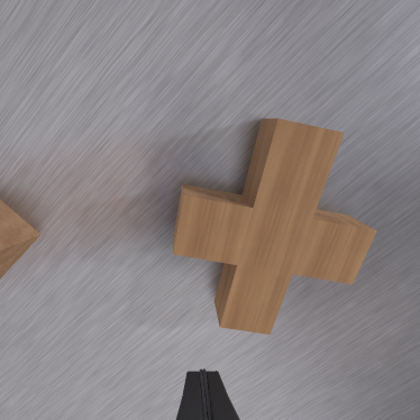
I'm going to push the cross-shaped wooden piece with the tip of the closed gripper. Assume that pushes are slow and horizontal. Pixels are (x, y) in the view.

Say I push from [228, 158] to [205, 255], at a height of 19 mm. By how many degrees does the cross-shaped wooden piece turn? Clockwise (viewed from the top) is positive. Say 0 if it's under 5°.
-35
